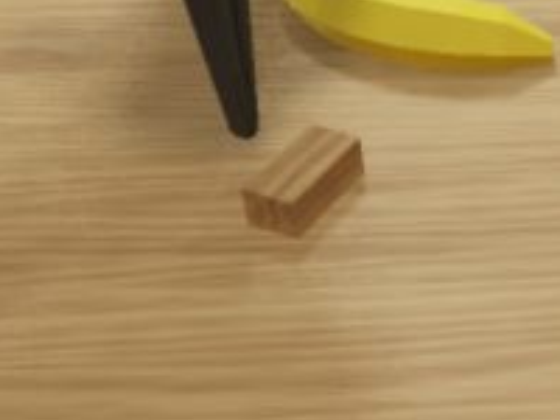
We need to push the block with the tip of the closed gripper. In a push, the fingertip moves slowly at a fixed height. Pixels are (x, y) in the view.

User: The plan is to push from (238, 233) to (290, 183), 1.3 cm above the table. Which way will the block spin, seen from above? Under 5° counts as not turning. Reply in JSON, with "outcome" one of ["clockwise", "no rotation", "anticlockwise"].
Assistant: {"outcome": "no rotation"}
